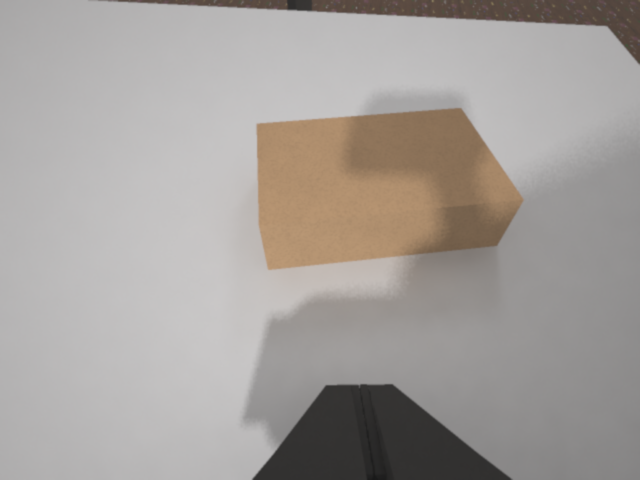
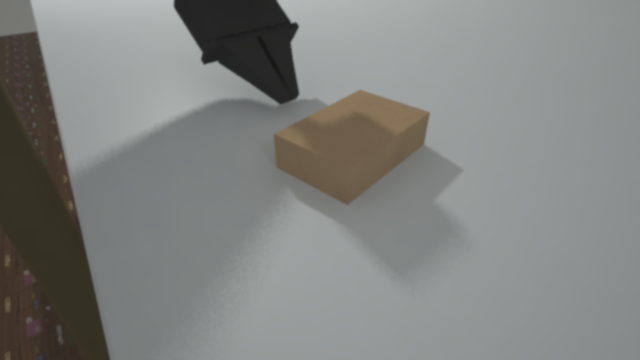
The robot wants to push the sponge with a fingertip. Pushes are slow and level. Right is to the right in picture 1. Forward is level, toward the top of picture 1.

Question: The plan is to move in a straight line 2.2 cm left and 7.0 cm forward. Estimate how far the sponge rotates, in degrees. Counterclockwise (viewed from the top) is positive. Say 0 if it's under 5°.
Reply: -19
